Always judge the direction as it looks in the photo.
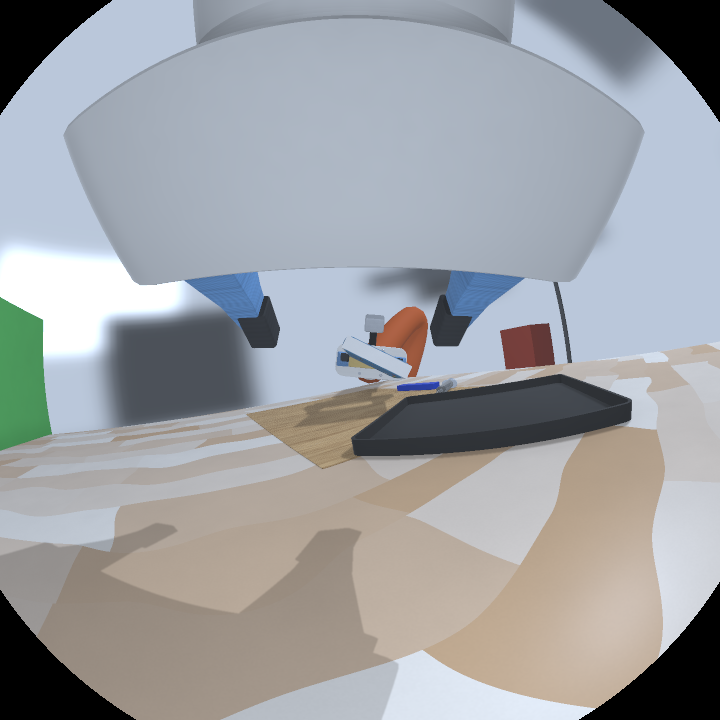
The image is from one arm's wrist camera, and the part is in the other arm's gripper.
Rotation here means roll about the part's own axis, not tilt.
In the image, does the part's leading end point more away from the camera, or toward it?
Toward

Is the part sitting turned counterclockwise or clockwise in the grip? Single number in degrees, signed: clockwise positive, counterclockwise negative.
+21
